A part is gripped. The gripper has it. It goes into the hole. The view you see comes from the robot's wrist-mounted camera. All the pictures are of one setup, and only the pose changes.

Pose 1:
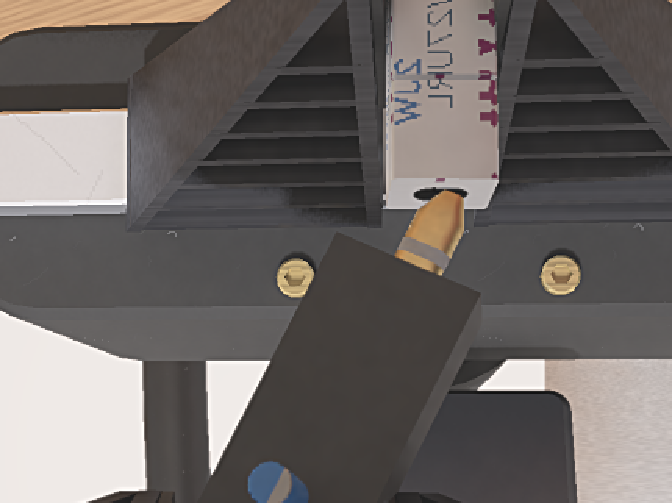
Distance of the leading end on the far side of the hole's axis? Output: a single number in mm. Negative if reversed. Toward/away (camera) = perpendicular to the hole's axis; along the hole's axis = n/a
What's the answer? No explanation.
-5.6
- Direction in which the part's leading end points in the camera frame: [0.45, -0.89, 0.08]

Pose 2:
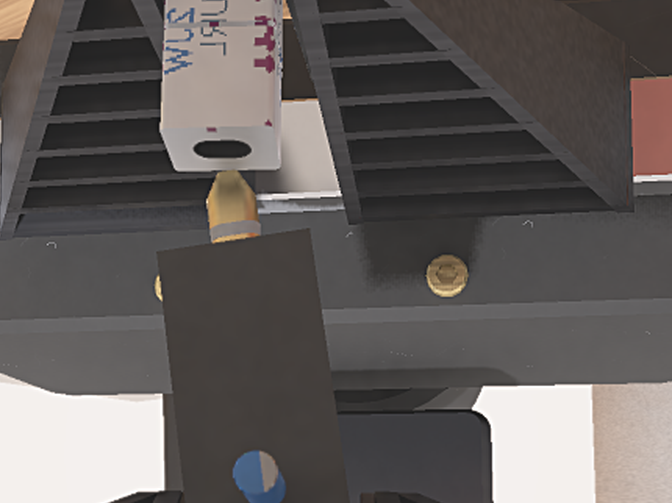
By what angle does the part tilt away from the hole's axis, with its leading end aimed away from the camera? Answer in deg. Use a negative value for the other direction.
1
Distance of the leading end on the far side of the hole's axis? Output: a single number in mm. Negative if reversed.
3.5
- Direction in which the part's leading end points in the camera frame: [-0.13, -0.97, 0.21]

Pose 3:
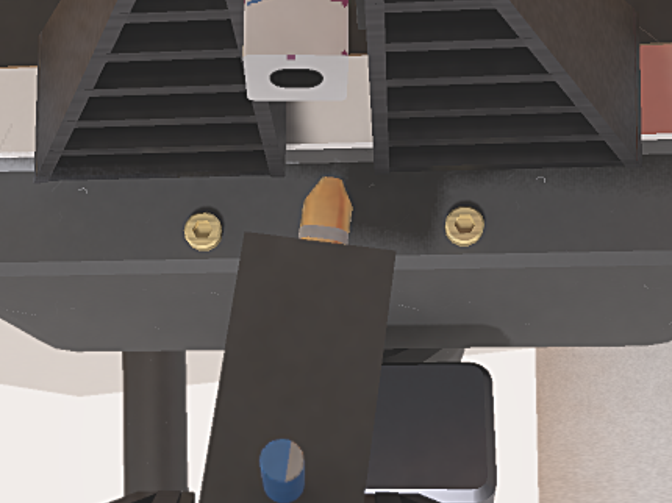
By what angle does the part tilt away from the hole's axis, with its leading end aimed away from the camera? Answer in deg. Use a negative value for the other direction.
3
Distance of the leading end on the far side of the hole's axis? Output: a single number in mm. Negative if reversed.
0.2
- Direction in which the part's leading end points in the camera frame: [0.14, -0.96, 0.26]

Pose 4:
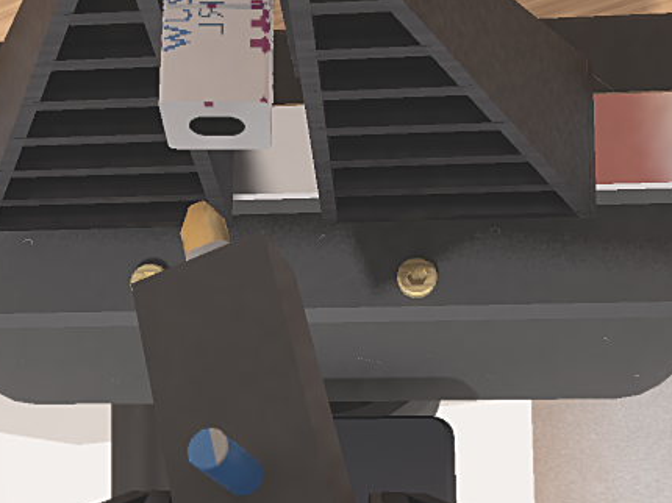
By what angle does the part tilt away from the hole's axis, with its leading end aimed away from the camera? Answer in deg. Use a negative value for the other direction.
10
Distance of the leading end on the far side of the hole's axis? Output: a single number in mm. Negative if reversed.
7.0
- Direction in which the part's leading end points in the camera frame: [-0.22, -0.90, 0.39]

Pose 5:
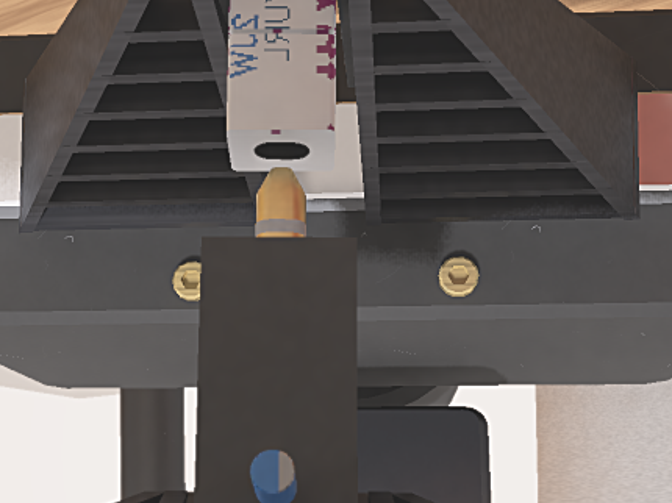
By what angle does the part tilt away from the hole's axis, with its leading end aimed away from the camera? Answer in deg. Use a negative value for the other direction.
0
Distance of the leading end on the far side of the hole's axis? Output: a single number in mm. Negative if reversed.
0.0
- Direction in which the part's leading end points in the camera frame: [0.01, -0.98, 0.20]
